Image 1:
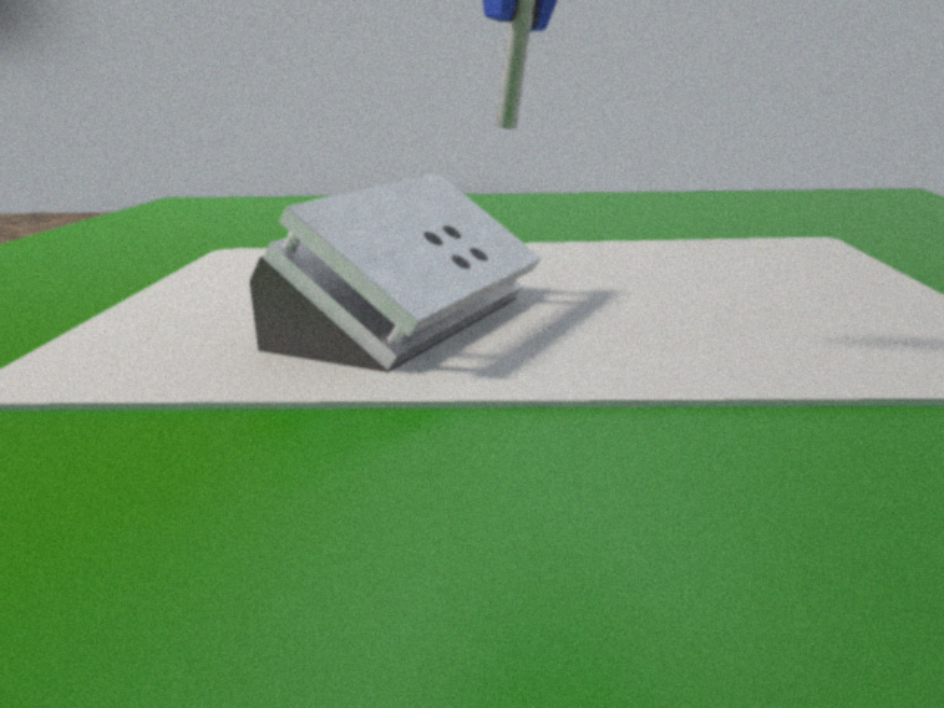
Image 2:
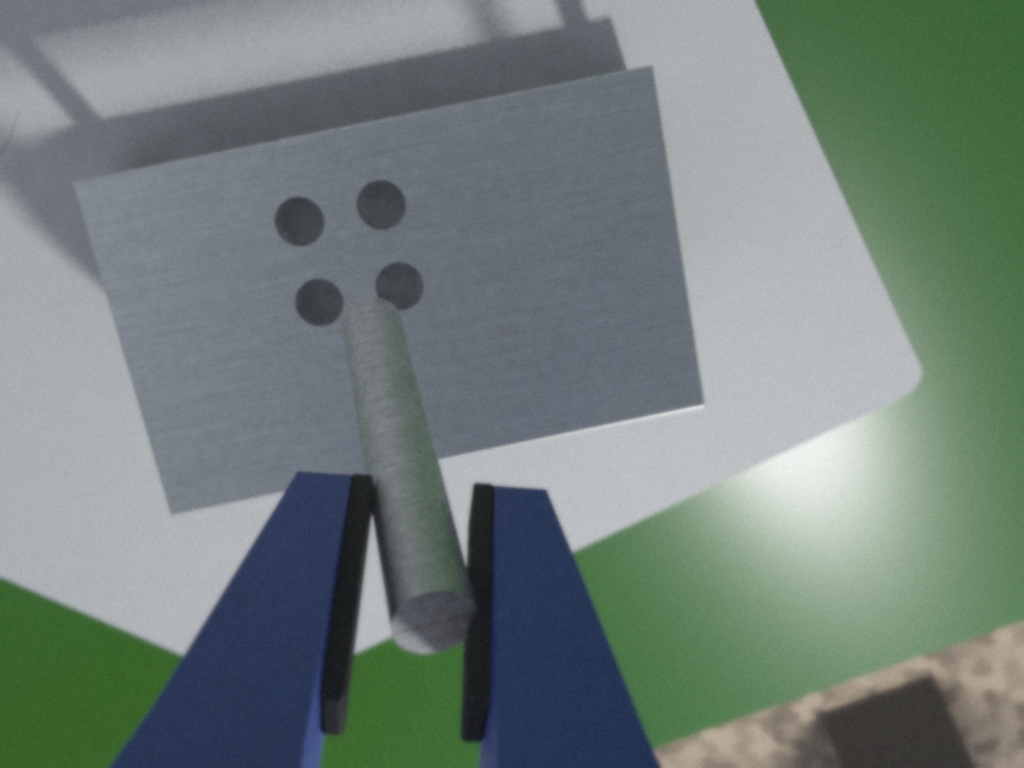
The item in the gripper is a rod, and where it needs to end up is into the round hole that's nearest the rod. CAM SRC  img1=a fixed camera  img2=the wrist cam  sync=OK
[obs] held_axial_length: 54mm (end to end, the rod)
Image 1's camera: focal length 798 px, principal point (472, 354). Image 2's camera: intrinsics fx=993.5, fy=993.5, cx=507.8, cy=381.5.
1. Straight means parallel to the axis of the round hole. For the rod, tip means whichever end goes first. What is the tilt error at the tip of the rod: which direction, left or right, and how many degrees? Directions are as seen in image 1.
Right, 23°
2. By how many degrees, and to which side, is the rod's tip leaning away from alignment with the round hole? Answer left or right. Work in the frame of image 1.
23 degrees, right
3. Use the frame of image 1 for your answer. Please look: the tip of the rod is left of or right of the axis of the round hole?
Right
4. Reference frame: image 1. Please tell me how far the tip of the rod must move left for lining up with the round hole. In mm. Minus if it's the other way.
2.5
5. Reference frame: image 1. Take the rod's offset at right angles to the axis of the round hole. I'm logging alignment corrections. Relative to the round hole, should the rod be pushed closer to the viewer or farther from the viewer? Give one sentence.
It should be pushed farther from the viewer.
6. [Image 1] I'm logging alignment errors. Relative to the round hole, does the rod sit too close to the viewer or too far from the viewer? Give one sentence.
It sits too close to the viewer.
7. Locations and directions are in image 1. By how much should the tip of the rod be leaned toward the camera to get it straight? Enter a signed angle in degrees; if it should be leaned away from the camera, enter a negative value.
-3°
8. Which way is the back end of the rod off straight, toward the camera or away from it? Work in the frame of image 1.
Away from the camera, by 3°.
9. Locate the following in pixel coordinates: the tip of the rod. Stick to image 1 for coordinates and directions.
(506, 126)
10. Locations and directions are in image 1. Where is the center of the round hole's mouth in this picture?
(433, 238)
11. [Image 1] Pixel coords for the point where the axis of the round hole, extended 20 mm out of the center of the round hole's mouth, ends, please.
(455, 199)
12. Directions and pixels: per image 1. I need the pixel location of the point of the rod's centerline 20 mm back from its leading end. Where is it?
(513, 71)
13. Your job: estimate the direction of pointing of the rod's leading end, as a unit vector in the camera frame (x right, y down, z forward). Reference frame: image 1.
[-0.11, 0.86, 0.49]
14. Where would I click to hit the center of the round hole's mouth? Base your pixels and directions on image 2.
(399, 286)
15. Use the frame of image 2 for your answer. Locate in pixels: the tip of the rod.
(371, 323)
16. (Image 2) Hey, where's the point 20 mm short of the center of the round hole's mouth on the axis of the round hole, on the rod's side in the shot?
(393, 301)
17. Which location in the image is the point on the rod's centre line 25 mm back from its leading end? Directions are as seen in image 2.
(395, 434)
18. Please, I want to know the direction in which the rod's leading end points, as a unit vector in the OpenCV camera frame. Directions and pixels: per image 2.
[-0.22, -0.55, 0.80]
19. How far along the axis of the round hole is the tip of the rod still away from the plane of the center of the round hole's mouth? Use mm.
56.3 mm
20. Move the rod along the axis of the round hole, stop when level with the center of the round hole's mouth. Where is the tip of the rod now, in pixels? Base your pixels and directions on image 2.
(394, 273)
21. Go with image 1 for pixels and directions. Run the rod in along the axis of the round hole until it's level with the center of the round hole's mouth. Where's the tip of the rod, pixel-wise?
(438, 242)
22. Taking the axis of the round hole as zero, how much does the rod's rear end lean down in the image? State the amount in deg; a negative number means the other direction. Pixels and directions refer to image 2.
21
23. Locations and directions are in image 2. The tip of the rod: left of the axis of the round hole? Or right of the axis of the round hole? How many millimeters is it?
0.8 mm left
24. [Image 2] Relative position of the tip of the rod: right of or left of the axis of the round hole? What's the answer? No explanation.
Left
